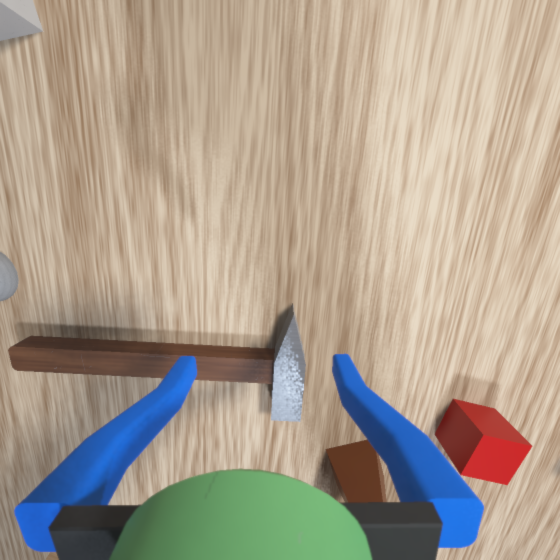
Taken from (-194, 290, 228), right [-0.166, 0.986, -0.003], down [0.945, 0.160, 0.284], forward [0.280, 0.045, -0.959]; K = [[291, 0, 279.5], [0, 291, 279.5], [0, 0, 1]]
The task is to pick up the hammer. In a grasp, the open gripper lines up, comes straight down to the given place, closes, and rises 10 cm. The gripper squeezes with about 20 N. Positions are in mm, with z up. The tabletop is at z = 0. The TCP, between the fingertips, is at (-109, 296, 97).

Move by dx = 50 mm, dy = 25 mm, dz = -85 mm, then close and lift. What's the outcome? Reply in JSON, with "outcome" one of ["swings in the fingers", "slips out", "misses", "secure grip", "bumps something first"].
{"outcome": "bumps something first"}

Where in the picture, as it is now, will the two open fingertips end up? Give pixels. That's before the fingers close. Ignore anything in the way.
(248, 364) and (331, 363)

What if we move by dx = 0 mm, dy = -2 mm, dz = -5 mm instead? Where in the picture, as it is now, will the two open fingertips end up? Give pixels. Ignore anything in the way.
(195, 360) and (326, 358)

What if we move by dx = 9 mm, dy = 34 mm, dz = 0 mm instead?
(259, 390) and (391, 388)

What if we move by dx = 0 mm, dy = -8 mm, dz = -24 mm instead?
(193, 341) and (311, 339)

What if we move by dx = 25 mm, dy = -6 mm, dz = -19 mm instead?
(191, 383) and (308, 381)
